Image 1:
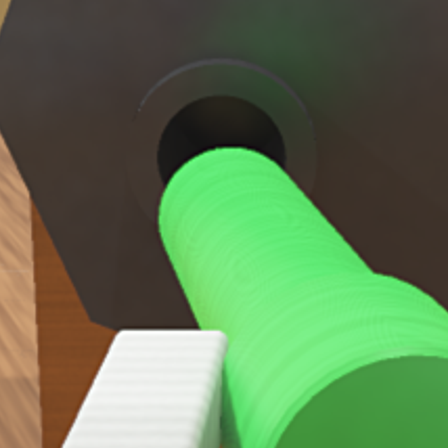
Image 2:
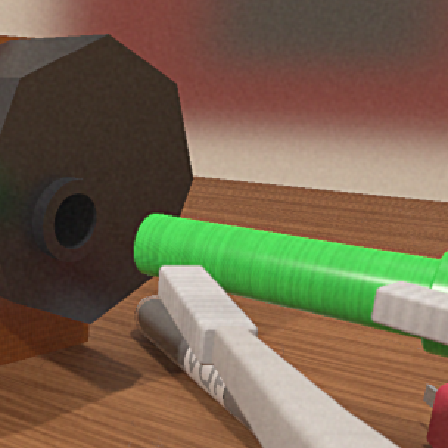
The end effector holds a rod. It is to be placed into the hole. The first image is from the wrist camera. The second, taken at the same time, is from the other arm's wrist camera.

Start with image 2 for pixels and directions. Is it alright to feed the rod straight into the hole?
Not yet. Swing the rod's back end 3.4° down in the image and 8.6° towards the camera, pivoting on its leading end. Move the rod 1 mm up in the image and 2 mm towards the camera. Then guide it straight in.
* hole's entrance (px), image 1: [221, 159]
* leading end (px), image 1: [230, 218]
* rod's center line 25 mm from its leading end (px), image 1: [263, 269]
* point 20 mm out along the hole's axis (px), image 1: [217, 191]
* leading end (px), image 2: [151, 244]
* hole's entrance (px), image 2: [75, 221]
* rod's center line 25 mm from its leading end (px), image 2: [237, 261]
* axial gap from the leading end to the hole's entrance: 29 mm
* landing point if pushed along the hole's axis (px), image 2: [79, 224]
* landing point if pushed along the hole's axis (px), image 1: [235, 167]
